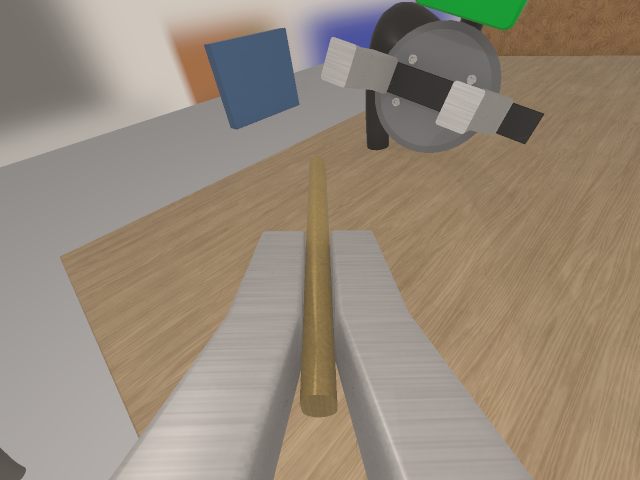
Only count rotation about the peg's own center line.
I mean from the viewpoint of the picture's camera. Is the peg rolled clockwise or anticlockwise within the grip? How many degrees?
Anticlockwise, 5°
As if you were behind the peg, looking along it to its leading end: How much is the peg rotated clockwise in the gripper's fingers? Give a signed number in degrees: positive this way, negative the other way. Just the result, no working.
-5
